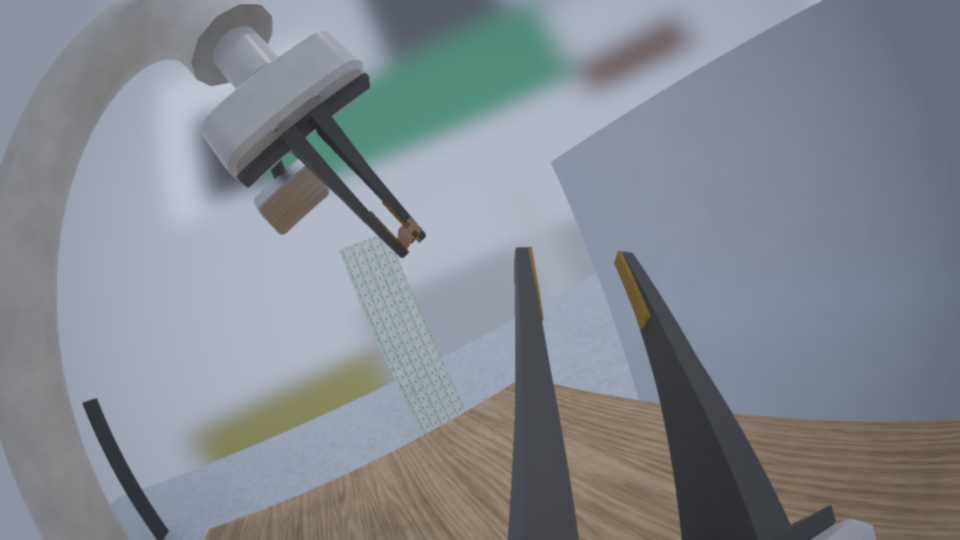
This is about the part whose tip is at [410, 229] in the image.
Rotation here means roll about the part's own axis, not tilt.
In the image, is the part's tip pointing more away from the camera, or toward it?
toward
